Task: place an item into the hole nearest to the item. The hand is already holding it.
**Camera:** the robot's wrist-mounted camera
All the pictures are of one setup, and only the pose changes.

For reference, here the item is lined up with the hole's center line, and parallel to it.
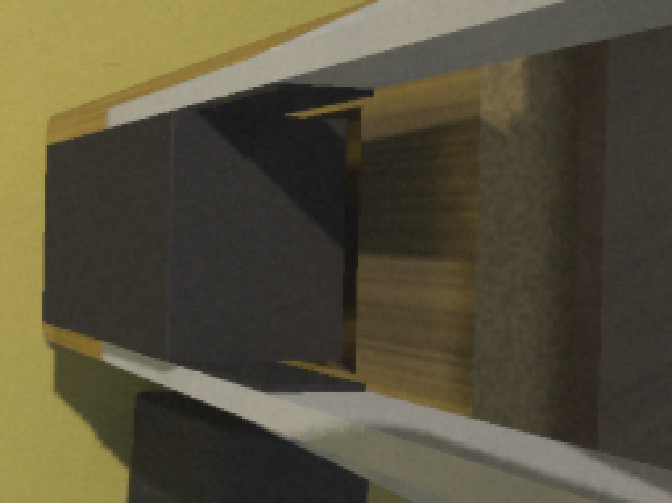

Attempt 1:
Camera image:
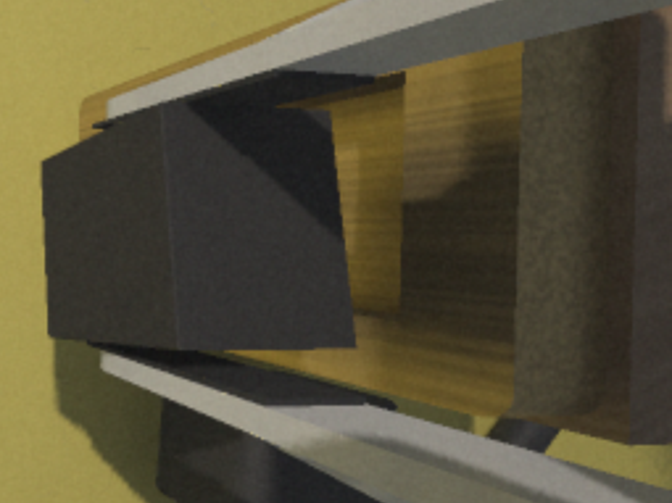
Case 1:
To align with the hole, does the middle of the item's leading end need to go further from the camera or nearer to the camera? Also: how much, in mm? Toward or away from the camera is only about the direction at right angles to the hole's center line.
4 mm further

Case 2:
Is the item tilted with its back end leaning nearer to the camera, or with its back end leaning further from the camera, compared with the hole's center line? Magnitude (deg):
0.0°
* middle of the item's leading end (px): [244, 240]
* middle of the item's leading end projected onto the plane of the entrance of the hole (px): [308, 241]

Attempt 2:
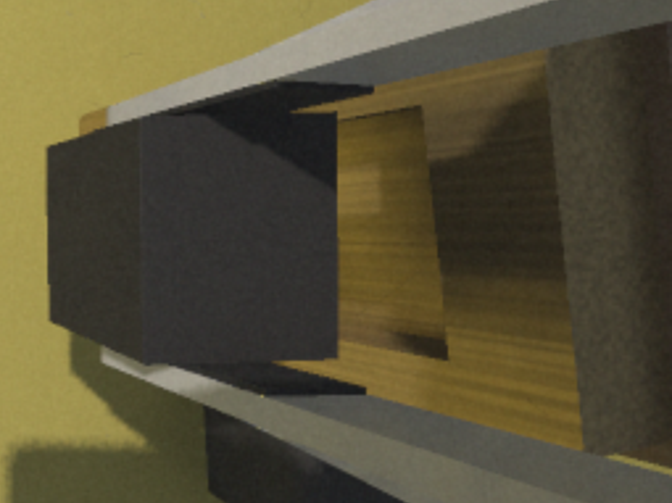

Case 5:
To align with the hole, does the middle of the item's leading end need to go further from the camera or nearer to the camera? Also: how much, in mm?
3 mm further

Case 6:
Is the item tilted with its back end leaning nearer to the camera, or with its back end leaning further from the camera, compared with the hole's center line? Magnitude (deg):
6.0° further
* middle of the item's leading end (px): [249, 232]
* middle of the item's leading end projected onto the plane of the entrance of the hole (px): [329, 220]
